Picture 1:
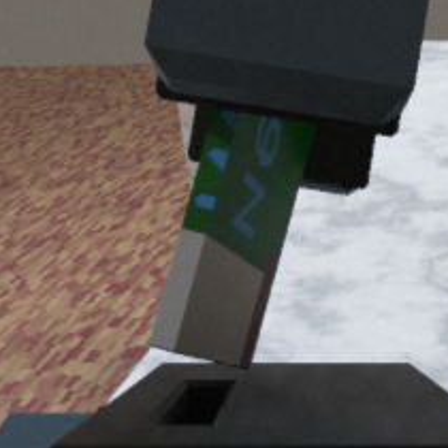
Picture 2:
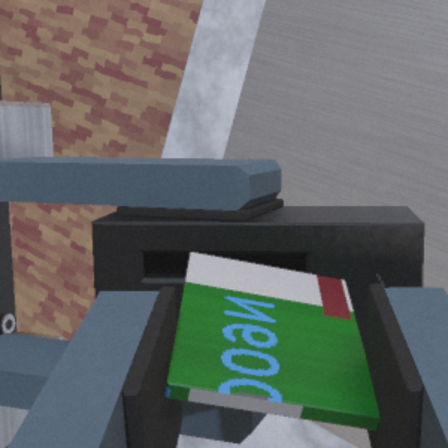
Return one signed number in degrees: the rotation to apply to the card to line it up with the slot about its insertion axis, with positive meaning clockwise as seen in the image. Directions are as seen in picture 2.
-13

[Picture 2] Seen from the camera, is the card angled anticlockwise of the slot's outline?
No

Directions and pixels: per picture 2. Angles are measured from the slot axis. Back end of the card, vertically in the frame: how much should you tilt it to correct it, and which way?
15°, up

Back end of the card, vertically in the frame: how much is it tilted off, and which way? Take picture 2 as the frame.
15°, down

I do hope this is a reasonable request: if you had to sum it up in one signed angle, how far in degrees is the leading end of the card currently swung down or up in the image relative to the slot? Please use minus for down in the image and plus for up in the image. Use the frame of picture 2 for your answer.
+15°

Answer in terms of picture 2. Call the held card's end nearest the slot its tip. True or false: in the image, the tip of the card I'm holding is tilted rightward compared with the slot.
False

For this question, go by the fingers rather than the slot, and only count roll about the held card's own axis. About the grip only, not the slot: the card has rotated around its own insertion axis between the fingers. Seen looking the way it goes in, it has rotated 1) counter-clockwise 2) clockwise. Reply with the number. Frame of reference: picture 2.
2

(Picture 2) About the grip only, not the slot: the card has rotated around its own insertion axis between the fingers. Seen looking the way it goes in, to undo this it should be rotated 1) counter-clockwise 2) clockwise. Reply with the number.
1

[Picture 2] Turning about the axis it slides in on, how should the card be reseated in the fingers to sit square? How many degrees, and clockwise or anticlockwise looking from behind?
13 degrees anticlockwise

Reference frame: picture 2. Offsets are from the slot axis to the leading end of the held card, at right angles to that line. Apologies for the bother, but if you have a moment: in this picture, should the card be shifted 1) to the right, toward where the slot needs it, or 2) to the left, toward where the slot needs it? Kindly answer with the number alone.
2

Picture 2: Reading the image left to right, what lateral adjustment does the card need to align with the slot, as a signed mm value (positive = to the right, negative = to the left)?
-7.1 mm
